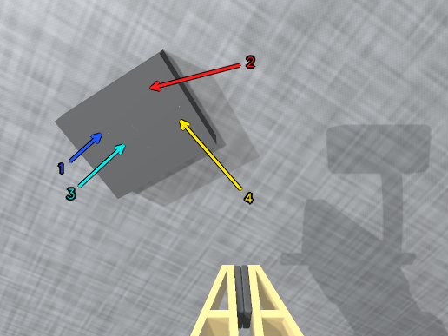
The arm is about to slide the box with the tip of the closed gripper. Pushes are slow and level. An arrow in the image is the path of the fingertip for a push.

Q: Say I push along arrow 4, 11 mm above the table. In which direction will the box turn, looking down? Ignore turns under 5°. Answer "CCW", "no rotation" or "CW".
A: CCW
